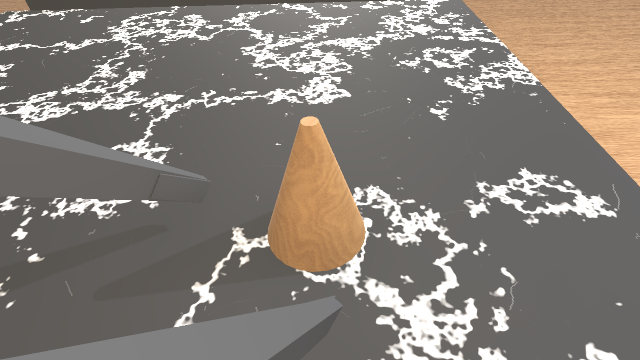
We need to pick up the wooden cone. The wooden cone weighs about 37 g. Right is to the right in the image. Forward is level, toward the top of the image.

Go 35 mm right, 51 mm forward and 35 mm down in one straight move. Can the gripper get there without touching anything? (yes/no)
no
